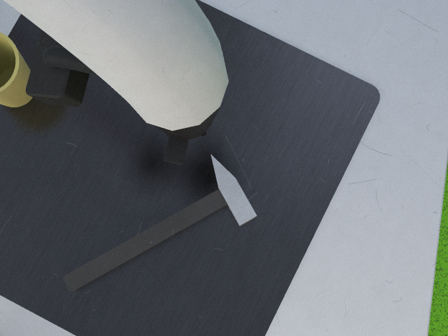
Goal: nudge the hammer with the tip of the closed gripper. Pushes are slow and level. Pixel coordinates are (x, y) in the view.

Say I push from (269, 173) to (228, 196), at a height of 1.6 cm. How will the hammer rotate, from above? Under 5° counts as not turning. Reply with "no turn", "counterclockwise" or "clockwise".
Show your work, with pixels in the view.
In the view, it goes mostly left.
The center of mass is at (221, 200).
The push's line passes through the center of mass.
Pushing left, through the center of mass, slides it with almost no turn.
Answer: no turn
